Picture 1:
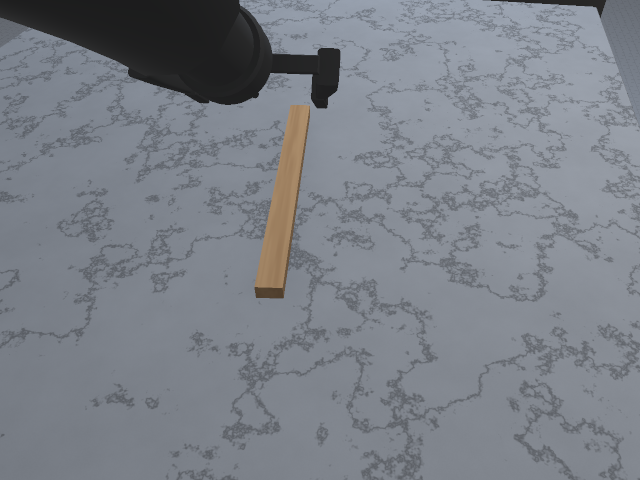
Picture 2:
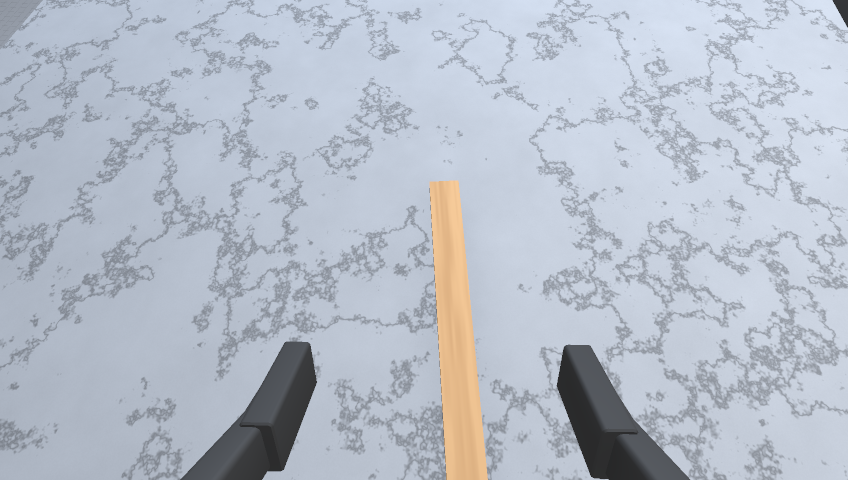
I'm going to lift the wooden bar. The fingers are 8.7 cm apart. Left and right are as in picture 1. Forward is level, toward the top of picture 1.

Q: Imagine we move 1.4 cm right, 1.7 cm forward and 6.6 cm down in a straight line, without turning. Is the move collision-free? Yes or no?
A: Yes
